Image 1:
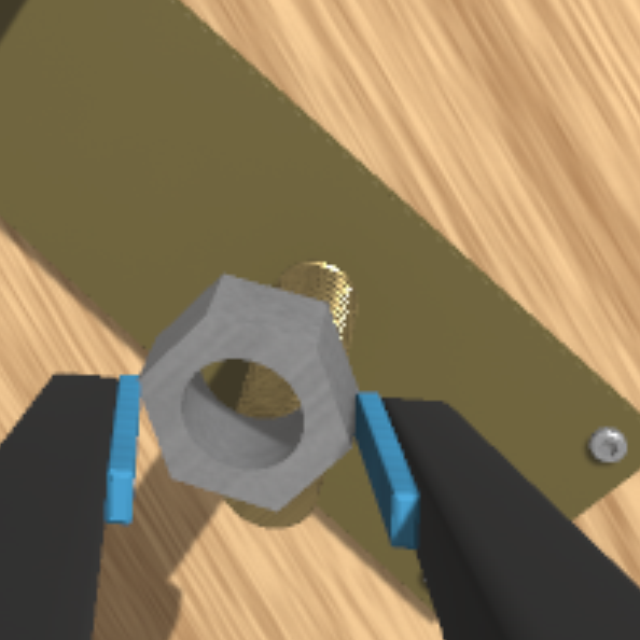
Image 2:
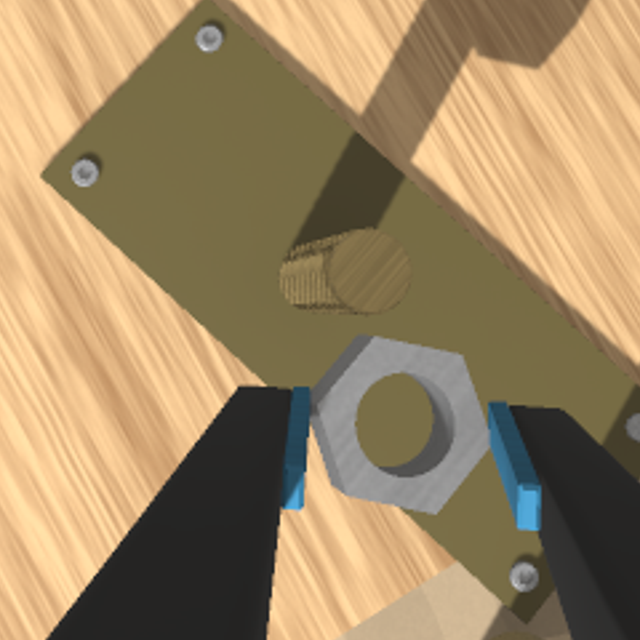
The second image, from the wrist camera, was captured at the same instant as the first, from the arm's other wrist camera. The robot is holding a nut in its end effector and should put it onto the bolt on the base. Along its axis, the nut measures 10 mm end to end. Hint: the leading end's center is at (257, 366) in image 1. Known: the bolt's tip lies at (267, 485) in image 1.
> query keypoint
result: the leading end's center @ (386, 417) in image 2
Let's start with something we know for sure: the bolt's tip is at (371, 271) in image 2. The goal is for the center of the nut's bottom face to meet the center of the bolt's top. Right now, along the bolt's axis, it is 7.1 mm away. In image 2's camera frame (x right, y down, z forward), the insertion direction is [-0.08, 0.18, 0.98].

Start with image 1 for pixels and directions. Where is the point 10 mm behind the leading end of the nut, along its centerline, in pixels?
(242, 413)
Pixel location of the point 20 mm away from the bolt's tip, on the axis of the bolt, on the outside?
(239, 593)
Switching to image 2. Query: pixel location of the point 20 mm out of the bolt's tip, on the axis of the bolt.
(406, 267)
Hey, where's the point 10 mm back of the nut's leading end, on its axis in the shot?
(404, 424)
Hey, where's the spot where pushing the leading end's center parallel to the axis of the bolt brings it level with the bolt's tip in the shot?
(374, 412)
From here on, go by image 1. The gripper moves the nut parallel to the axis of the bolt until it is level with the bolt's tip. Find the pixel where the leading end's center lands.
(267, 334)
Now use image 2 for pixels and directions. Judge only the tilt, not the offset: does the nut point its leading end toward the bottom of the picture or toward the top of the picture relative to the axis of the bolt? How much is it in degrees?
0°
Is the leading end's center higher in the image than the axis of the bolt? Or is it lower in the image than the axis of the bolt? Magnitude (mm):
Lower, 18.8 mm
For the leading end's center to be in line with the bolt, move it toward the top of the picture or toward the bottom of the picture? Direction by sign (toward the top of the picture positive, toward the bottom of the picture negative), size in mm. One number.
18.8
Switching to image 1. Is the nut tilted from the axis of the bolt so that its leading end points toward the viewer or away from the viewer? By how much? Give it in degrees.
0°
